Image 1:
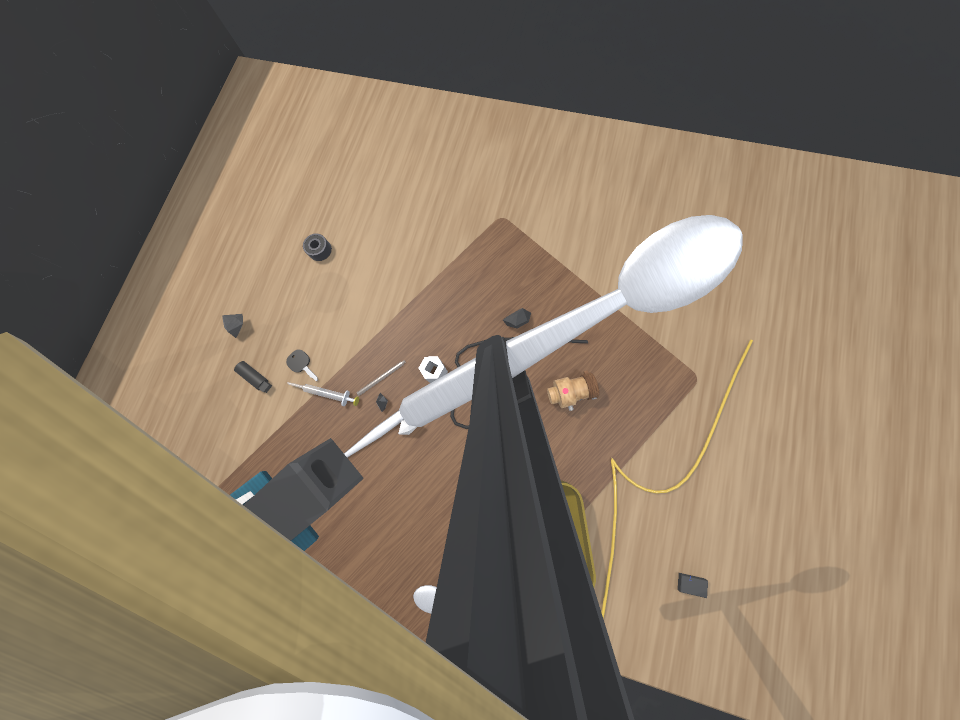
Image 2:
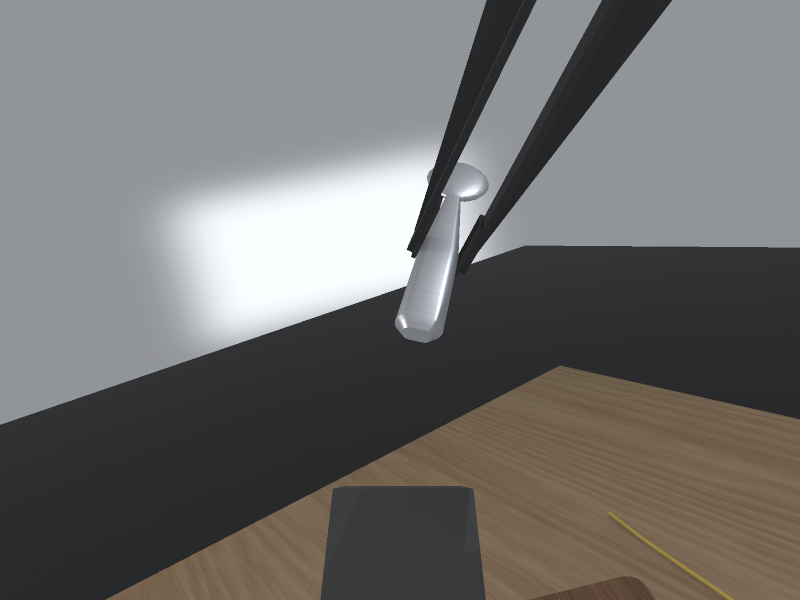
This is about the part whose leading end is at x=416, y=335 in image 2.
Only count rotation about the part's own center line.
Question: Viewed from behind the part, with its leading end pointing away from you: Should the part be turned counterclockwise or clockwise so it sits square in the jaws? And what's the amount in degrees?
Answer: 14° counterclockwise
